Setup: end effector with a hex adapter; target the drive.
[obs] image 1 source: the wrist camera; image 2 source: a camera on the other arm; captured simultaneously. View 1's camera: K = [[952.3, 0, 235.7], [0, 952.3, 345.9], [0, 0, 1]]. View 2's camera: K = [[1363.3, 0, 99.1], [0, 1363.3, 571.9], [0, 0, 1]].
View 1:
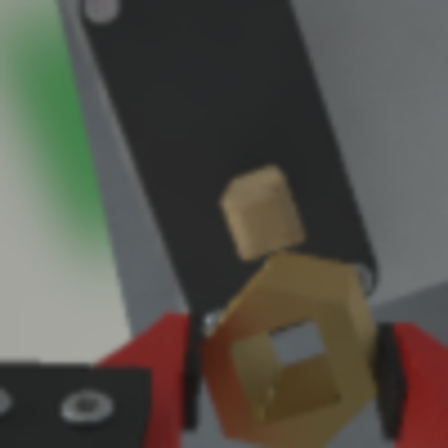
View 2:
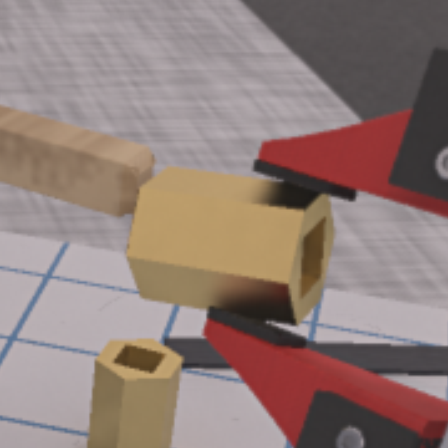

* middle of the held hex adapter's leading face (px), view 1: (303, 321)
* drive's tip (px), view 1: (263, 220)
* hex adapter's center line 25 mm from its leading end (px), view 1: (285, 371)
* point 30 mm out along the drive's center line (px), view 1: (265, 244)
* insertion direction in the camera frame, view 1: [0.02, -0.22, 0.98]
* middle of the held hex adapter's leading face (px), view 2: (153, 232)
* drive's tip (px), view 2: (144, 185)
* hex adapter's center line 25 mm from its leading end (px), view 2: (306, 256)
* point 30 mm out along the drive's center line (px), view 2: (315, 235)
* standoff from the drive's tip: 8.4 mm
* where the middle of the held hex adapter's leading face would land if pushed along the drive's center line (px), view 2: (105, 217)
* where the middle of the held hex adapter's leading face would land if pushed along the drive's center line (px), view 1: (300, 310)

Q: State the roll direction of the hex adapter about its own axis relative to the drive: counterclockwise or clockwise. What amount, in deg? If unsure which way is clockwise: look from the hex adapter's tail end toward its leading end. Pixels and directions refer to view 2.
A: 0 deg

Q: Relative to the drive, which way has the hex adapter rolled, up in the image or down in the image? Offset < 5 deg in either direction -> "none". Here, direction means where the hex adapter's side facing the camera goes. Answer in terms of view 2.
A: none

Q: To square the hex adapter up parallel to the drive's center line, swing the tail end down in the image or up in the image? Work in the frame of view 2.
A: down

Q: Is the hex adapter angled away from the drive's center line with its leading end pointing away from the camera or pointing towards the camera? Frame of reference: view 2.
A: away

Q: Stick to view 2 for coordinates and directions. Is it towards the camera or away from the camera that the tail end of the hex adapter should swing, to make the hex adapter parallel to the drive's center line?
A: away

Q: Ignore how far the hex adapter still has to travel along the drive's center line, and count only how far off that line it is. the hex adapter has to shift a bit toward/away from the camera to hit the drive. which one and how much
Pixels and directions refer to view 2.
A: away, 12.2 mm

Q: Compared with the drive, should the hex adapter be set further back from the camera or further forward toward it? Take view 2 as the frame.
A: Further back

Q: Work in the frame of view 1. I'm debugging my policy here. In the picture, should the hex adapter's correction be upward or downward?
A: Upward

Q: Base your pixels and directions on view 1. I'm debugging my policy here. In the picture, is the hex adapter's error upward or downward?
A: Downward
